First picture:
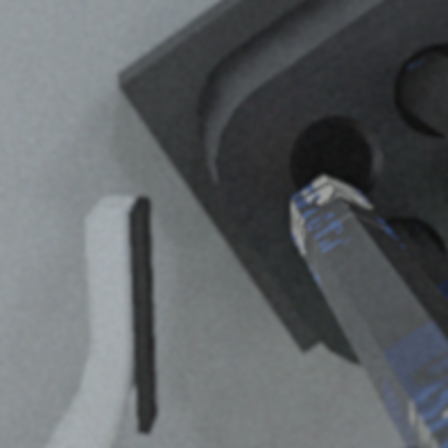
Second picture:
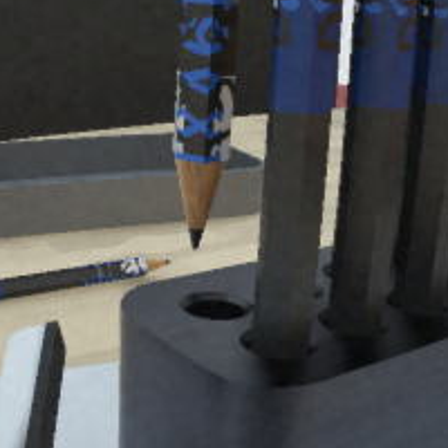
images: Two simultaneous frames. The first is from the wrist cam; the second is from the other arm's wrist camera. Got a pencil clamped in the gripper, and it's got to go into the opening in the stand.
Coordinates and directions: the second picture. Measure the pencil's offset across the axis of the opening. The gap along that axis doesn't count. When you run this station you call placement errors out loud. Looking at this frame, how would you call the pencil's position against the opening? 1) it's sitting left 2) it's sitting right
1

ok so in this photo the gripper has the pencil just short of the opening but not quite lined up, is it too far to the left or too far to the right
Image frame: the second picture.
too far to the left

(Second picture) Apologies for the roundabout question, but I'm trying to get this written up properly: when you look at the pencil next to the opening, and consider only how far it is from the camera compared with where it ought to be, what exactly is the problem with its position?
It's too close to the camera

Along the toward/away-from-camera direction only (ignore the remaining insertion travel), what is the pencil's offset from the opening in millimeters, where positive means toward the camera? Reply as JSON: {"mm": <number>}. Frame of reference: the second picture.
{"mm": 2}

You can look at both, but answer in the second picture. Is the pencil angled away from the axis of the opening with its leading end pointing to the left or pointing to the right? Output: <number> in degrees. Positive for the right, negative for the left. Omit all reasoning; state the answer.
-1

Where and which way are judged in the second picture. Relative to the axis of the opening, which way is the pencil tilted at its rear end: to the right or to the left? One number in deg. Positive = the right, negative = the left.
1

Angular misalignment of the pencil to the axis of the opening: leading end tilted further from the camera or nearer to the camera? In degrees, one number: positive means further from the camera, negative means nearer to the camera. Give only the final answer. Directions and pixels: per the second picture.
1
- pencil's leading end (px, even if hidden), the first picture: [312, 193]
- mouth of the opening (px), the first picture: [335, 162]
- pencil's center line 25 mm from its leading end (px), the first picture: [342, 238]
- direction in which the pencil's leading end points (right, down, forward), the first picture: [0.04, -0.29, 0.96]
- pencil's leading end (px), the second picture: [194, 249]
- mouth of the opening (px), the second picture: [216, 305]
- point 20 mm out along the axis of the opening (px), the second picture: [224, 164]
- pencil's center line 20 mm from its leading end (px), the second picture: [204, 100]
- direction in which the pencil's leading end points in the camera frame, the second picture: [-0.04, 0.93, 0.37]
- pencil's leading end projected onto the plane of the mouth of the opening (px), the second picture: [191, 310]
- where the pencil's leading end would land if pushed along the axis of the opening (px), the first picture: [304, 181]

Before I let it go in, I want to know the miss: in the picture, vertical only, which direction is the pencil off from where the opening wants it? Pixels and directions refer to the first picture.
Down

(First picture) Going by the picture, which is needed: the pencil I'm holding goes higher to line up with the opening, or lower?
higher
